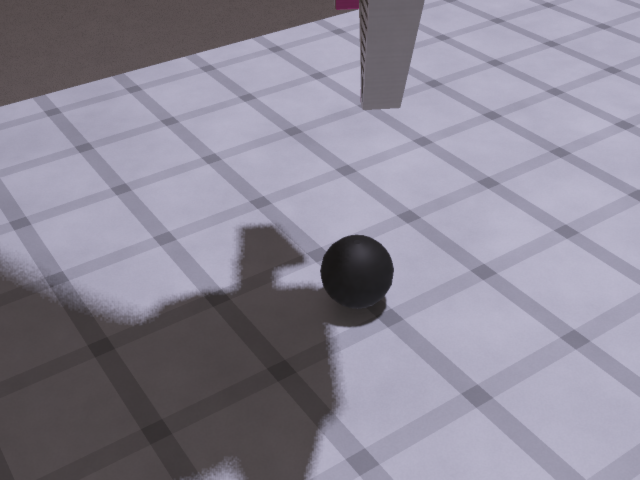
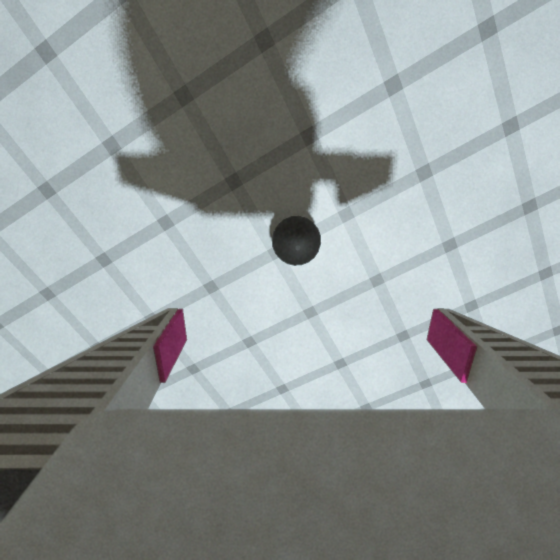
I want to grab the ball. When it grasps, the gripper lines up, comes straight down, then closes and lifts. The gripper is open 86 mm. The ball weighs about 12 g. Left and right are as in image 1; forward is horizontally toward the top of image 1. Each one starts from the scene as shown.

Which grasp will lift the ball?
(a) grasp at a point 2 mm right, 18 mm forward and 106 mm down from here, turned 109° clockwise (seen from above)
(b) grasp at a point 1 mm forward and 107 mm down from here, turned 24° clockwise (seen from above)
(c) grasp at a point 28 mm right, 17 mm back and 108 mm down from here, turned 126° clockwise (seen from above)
(b)

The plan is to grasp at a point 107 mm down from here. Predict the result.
It's held firmly, and lifts cleanly.

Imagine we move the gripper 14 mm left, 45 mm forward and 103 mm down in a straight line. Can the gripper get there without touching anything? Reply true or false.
false

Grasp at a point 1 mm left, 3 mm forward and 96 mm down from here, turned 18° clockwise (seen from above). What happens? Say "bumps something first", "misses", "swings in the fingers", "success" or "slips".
slips

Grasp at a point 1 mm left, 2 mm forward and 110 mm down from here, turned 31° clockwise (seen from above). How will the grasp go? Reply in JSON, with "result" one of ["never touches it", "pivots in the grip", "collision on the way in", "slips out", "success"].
{"result": "success"}

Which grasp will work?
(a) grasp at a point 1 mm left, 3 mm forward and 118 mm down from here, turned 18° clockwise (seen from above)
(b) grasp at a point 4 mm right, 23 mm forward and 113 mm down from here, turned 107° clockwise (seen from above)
(a)

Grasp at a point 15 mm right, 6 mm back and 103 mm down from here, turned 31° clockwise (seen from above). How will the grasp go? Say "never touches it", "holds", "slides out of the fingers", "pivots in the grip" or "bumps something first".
slides out of the fingers

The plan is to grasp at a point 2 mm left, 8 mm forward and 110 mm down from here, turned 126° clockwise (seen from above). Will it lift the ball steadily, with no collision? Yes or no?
Yes

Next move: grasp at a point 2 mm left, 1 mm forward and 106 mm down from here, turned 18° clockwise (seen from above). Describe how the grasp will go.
It's held firmly, and lifts cleanly.
